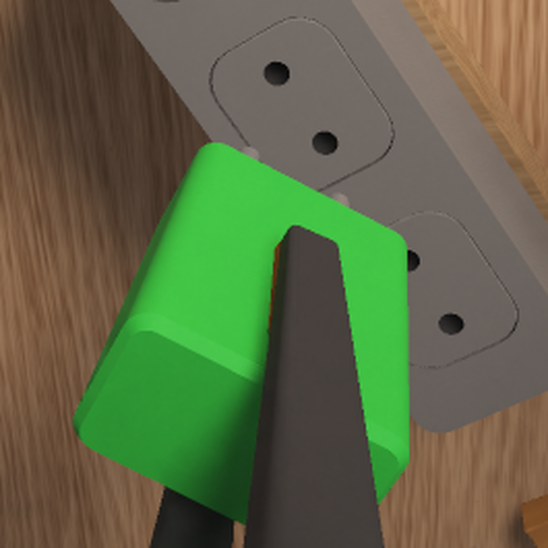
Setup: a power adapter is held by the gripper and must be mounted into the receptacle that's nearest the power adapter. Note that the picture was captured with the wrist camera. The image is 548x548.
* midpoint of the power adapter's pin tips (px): [293, 178]
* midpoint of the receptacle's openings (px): [301, 108]
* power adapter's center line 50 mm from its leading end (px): [249, 384]
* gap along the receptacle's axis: 24 mm
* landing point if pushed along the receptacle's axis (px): [306, 117]
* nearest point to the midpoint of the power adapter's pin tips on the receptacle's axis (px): [287, 169]
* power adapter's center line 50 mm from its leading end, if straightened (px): [249, 384]
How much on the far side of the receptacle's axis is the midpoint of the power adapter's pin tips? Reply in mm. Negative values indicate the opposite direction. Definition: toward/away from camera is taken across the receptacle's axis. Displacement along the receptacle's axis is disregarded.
2
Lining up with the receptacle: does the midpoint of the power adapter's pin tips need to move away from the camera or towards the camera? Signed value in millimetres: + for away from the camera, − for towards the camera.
-2
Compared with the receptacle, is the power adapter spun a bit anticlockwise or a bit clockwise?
anticlockwise
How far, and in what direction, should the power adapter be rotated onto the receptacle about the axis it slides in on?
30 degrees clockwise
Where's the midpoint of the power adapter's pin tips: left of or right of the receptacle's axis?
right
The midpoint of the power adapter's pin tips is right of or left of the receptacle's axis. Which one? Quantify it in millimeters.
right, 1 mm
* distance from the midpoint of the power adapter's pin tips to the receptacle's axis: 2 mm
